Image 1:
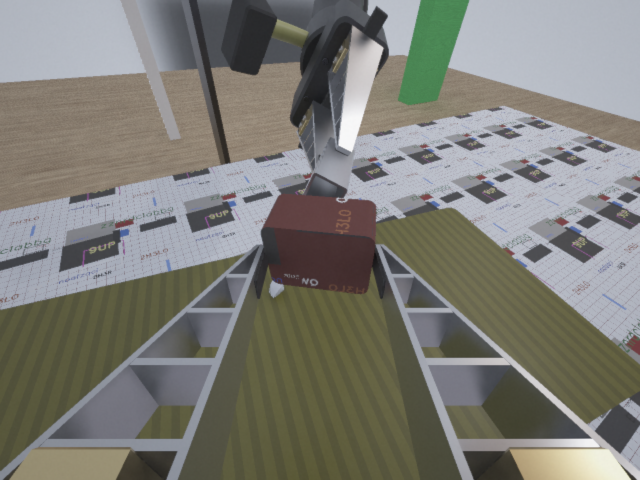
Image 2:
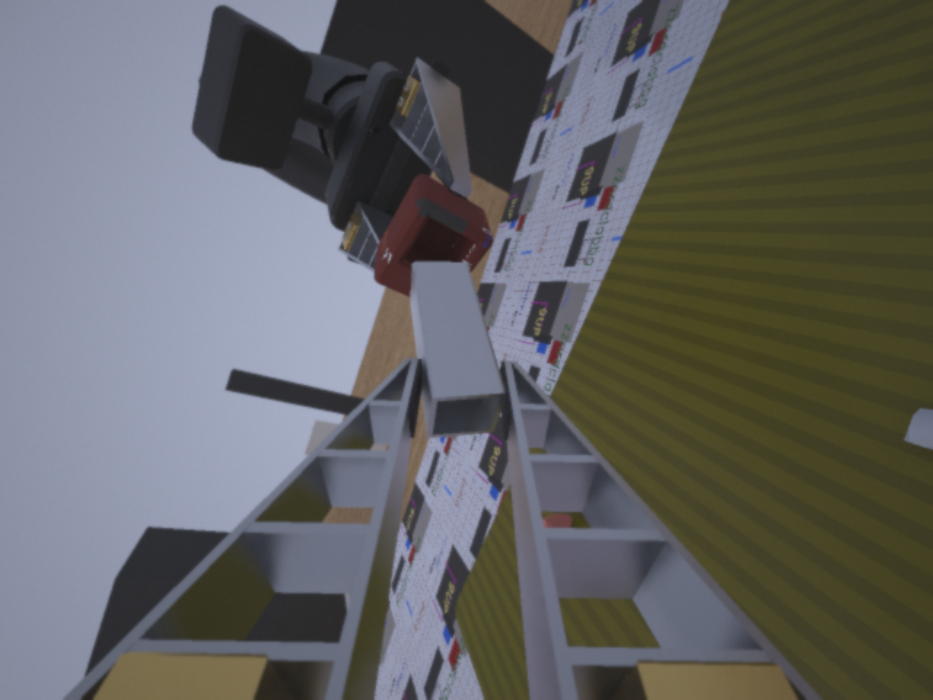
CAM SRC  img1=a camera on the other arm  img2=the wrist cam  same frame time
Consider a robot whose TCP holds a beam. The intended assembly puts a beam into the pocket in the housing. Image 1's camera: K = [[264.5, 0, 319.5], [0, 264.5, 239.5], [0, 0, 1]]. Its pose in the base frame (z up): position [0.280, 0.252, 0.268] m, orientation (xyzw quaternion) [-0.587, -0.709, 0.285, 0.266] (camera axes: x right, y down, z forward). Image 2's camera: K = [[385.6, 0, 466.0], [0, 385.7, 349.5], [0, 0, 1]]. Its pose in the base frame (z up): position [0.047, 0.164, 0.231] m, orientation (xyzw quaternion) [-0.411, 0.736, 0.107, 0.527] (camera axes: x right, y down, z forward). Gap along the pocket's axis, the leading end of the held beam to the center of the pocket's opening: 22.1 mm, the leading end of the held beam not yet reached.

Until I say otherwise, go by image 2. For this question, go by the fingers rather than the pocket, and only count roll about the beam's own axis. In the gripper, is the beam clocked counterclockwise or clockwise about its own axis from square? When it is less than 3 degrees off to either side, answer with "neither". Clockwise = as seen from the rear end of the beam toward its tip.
Clockwise

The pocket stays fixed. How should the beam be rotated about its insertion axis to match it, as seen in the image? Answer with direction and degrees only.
clockwise 26 degrees

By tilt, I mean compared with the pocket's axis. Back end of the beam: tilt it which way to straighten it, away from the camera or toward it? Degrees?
Toward the camera, 3°

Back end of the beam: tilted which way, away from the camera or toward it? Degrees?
Away from the camera, 3°

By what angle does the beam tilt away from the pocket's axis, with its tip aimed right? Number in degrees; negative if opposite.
-4

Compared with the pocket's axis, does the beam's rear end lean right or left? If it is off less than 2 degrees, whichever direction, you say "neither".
Right

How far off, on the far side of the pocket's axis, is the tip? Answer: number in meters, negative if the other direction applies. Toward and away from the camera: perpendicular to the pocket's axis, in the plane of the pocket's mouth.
-0.001
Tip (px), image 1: [323, 195]
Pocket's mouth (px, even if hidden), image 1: [315, 224]
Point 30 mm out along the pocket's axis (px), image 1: [324, 190]
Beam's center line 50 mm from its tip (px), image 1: [335, 159]
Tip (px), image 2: [438, 284]
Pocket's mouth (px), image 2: [439, 253]
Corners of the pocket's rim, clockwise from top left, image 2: [430, 219], [476, 244], [448, 282], [404, 261]
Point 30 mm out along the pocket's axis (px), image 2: [444, 299]
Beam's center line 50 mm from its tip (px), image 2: [461, 396]
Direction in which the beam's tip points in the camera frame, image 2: [-0.18, -0.74, 0.65]
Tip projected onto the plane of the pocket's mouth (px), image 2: [435, 252]
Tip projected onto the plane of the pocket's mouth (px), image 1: [315, 222]
